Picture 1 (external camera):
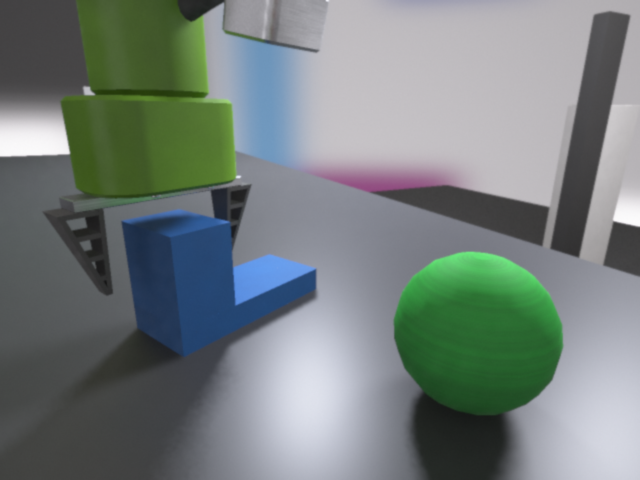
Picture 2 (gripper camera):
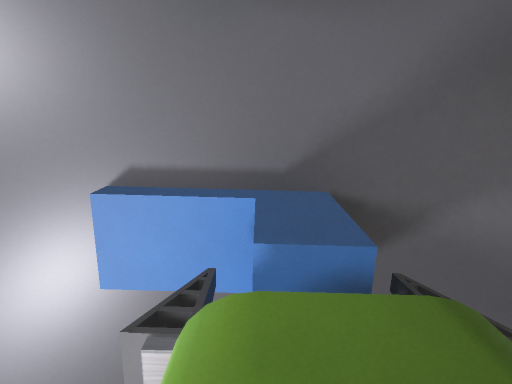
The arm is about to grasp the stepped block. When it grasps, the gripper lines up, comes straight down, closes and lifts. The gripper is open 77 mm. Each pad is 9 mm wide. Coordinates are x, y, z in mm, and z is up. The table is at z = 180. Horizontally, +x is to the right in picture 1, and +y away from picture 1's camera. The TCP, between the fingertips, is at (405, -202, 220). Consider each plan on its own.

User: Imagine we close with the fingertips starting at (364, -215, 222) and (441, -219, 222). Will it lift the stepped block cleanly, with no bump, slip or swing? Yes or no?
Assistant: No

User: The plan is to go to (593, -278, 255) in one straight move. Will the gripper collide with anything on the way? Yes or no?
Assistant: No

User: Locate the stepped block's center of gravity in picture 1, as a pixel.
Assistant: (209, 280)

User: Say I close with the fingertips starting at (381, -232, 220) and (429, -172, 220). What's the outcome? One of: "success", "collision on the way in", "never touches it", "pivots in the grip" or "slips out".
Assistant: success

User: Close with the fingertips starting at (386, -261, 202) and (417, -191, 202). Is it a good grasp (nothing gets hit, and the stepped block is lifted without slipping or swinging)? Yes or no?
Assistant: No

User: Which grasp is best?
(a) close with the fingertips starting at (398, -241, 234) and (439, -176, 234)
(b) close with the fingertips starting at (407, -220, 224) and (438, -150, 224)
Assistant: (a)

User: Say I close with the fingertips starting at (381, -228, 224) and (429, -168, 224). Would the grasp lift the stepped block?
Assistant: Yes.

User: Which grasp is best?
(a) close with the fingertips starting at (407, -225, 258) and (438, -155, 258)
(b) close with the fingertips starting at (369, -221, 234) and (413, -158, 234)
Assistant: (b)

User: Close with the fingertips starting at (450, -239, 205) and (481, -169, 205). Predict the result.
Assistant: The fingers miss it, and close on air.

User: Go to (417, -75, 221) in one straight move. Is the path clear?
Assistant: No
